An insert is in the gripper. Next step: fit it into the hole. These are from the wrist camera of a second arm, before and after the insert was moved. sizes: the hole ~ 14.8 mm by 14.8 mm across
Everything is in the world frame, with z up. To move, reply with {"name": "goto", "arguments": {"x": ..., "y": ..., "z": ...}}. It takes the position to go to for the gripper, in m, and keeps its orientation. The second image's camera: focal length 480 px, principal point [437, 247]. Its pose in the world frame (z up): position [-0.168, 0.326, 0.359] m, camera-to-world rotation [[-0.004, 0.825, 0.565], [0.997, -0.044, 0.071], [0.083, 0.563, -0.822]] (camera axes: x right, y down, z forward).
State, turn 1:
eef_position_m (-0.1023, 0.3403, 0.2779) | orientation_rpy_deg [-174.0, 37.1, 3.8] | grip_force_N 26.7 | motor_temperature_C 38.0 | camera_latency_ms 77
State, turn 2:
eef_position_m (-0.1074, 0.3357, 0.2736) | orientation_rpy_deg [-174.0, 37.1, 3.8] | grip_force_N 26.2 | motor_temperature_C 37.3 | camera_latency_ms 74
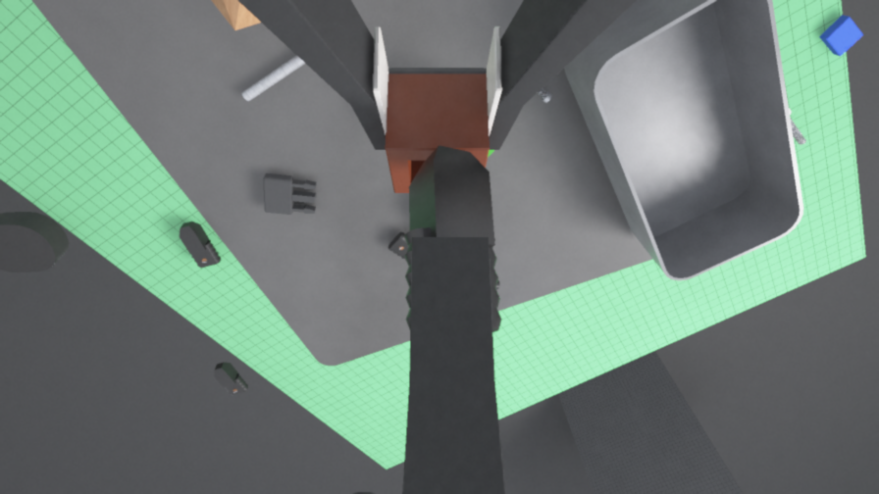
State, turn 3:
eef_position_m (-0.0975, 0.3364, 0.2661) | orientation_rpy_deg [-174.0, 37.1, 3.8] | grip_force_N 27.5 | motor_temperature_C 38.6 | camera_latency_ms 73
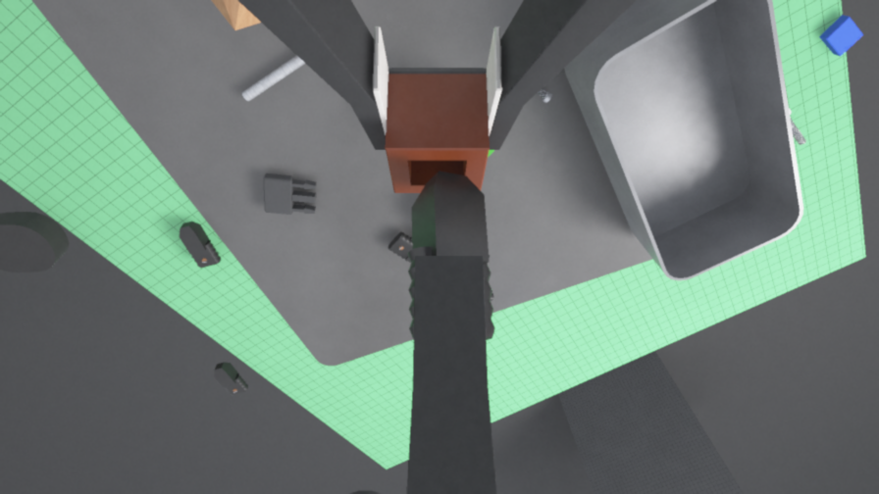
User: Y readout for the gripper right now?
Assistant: 0.3364
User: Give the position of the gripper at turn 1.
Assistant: (-0.1023, 0.3403, 0.2779)
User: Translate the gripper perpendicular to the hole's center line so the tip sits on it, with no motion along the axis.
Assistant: {"name": "goto", "arguments": {"x": -0.0971, "y": 0.3342, "z": 0.2656}}
